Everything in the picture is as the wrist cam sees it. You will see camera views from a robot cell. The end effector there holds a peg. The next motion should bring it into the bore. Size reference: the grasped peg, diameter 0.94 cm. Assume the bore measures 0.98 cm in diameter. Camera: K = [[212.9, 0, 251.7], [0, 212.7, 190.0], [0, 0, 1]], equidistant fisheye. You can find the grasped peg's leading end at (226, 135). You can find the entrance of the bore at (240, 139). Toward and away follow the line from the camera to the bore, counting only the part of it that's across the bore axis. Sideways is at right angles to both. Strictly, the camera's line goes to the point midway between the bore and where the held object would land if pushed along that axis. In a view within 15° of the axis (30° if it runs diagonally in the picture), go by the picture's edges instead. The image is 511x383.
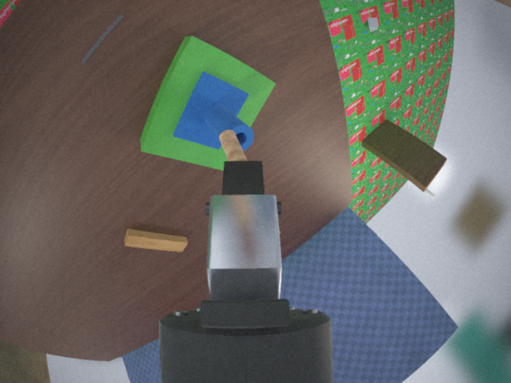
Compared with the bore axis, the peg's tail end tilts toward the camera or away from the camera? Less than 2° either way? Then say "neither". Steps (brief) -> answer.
Leading end at (226, 135)
10 mm back along its center line: (232, 148)
If it were straight, that would be at (233, 143)
The difference has a component of 2.7 px away from the camera
At about 1.45 px/mm, that's 2.7 / 1.45 = 1.9 mm
Its tail end leans asin(1.9 / 10) = 11° that way, so its leading end points toward the camera
Answer: Away

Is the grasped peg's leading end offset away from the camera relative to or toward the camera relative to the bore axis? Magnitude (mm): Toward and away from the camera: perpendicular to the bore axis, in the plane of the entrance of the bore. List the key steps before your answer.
Leading end at (226, 135), bore at (240, 139)
Gap along the axis ≈ 11.2 mm
Pushed straight in, it lands at (220, 128)
Its miss has a component of 21.7 px toward the camera
Scale that way ≈ 1.27 px/mm
Offset = 21.7 / 1.27 = 17.1 mm
Answer: 17.1 mm toward

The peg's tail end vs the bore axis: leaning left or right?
Left
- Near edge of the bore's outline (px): (236, 134)
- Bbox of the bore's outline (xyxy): [233, 132, 246, 145]
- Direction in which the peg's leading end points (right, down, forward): [-0.36, -0.82, 0.45]
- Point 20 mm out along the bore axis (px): (254, 153)
